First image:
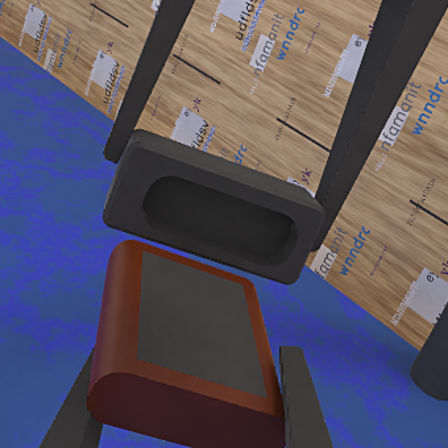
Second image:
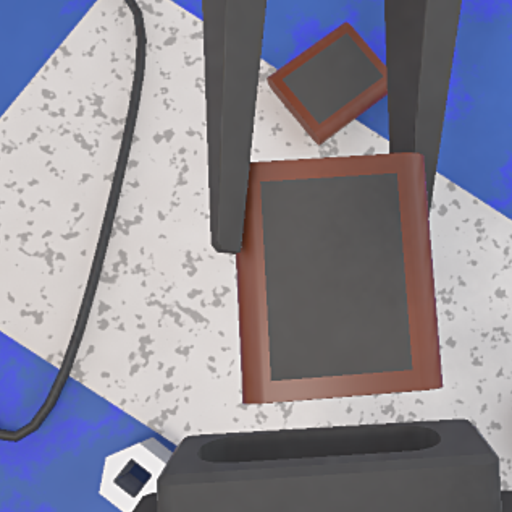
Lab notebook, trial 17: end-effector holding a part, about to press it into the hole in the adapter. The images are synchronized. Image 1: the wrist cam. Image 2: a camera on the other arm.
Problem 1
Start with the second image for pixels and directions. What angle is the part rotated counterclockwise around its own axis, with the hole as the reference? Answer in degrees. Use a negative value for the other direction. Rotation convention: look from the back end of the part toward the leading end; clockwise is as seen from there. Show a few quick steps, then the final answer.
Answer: Across its leading end, its midline runs from (243, 402) to (442, 386)
Matched to the hole, that would run from (243, 402) to (441, 386)
So it's rolled about 2° clockwise
=> -2
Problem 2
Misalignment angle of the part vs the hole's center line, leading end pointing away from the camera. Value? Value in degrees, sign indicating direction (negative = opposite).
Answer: -8
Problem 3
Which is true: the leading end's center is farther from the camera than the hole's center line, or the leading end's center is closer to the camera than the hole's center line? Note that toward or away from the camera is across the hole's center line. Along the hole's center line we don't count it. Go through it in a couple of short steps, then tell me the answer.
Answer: The second image: leading end at (343, 394), hole at (320, 443)
The first image: leading end at (183, 279), hole at (221, 222)
Let g be the gap along the axis, d the offset away from the second image's camera, and s the offset to the right in the second image
s ≈ 5.6 mm
In the second image it looks 11.0 mm out along the axis: 0.96 g + 0.29 d = 11.0
In the first image it looks -17.5 mm across the axis (right is positive): -0.66 d - 0.75 s = -17.5
Solving: g = 5.4 mm, d = 20.2 mm
=> Farther
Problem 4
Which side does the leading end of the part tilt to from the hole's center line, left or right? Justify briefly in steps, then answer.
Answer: Leading end at (343, 394)
50 mm back along its center line: (330, 192)
If it were straight, that would be at (336, 188)
The difference has a component of 5.8 px left
At about 4.04 px/mm, that's 5.8 / 4.04 = 1.4 mm
Its back end leans asin(1.4 / 50) = 2° that way, so its leading end points right
=> Right
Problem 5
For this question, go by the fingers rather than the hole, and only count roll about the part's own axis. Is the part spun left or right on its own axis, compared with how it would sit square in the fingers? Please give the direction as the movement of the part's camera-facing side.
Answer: Left
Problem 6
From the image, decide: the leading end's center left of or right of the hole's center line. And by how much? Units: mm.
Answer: Right, 5.6 mm
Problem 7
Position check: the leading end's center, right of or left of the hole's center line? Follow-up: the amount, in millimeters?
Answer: Right, 5.6 mm
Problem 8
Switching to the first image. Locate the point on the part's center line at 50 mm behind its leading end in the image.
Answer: (190, 396)
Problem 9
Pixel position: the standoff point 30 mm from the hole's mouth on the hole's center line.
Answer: (235, 259)
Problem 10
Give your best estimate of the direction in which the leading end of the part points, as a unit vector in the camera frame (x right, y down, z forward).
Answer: [-0.10, -0.34, 0.94]
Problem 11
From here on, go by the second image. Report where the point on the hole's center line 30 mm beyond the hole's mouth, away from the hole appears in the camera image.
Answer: (316, 304)
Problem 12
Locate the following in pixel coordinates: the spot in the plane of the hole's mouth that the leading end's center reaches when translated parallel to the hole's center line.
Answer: (344, 417)
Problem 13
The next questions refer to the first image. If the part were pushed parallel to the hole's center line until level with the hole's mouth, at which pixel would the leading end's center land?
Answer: (182, 271)
